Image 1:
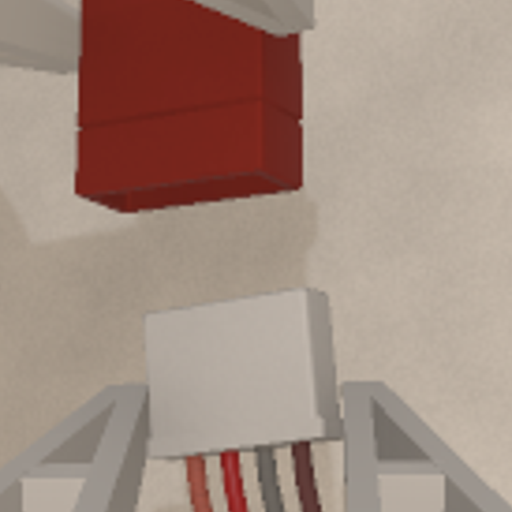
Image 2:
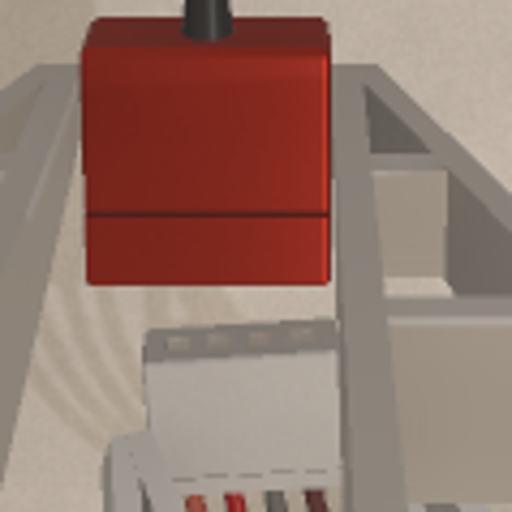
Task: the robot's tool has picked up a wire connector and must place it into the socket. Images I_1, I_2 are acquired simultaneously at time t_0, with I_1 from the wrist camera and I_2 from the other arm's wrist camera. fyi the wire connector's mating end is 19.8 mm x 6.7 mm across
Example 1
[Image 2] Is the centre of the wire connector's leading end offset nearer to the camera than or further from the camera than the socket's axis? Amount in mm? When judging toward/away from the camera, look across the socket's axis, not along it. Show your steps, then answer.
Image 2: leading end at (239, 339), socket at (210, 264)
Image 1: leading end at (234, 303), socket at (188, 193)
Let g be the gap along the axis, d the offset away from image 2's camera, and s the offset to the right in image 2
s ≈ 2.8 mm
In image 2 it looks 7.6 mm out along the axis: 0.9 g - 0.45 d = 7.6
In image 1 it looks 11.9 mm out along the axis: 0.97 g + 0.22 d - 0.12 s = 11.9
Solving: g = 11.3 mm, d = 5.7 mm
Final answer: further, 5.7 mm
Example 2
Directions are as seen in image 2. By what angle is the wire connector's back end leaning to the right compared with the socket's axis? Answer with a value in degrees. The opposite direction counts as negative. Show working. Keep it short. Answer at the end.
Leading end at (239, 339)
10 mm back along its center line: (246, 424)
If it were straight, that would be at (240, 427)
The difference has a component of 6.1 px to the right
At about 9.72 px/mm, that's 6.1 / 9.72 = 0.6 mm
Its back end leans asin(0.6 / 10) = 3° that way, so its leading end points to the left
Final answer: 3
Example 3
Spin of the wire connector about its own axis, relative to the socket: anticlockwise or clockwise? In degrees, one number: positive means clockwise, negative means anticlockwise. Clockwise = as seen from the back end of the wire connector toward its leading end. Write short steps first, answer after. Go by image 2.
Across its leading end, its midline runs from (142, 346) to (336, 333)
Matched to the socket, that would run from (142, 345) to (337, 334)
So it's rolled about 1° clockwise
Final answer: 1
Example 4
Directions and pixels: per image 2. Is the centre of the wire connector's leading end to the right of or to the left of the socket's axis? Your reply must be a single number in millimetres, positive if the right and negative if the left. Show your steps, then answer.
Leading end at (239, 339), socket at (210, 264)
Gap along the axis ≈ 11.3 mm
Pushed straight in, it lands at (238, 238)
Its miss has a component of 28.8 px to the right
Scale that way ≈ 10.15 px/mm
Offset = 28.8 / 10.15 = 2.8 mm
Final answer: 2.8
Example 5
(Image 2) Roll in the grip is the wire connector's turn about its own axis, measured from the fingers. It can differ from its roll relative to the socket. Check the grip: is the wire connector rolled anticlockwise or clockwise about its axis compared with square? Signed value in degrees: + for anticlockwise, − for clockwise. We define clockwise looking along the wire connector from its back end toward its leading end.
24
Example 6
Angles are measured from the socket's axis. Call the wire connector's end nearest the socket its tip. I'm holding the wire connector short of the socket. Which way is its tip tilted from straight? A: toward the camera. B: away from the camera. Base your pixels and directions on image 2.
A
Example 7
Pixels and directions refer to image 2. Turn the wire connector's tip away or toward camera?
away
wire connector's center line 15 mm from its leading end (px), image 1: (246, 443)
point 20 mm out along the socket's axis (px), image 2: (212, 447)
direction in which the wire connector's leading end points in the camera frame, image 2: [-0.06, -0.96, -0.29]
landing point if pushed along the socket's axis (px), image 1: (235, 202)
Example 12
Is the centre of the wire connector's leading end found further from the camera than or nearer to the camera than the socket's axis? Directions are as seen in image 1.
further
